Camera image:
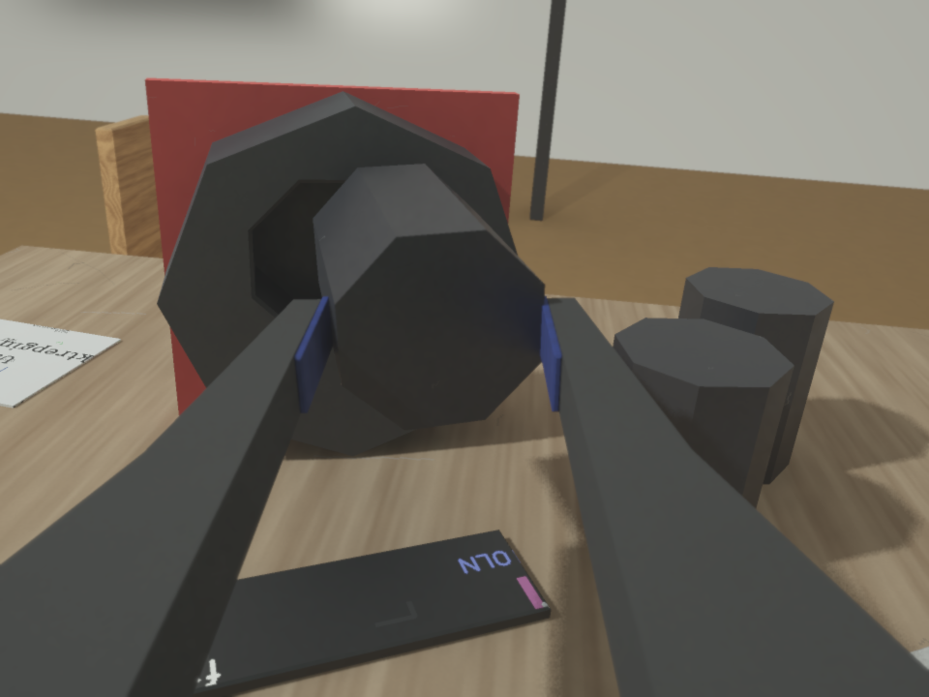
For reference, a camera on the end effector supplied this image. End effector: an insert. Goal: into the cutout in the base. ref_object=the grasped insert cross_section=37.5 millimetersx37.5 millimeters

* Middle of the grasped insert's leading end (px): (395, 244)
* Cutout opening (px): (336, 263)
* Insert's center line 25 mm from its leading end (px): (414, 279)
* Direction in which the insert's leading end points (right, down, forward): [-0.24, -0.42, 0.88]
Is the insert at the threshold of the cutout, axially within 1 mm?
No
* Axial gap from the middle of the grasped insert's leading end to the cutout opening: 0.0158 m
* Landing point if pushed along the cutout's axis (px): (385, 225)
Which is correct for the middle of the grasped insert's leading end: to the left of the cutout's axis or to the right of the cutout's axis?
Right
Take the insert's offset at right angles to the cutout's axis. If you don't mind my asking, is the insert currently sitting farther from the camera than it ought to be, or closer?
closer
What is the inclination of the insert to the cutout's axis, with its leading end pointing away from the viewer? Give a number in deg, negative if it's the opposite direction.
0.0
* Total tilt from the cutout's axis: 0.0°
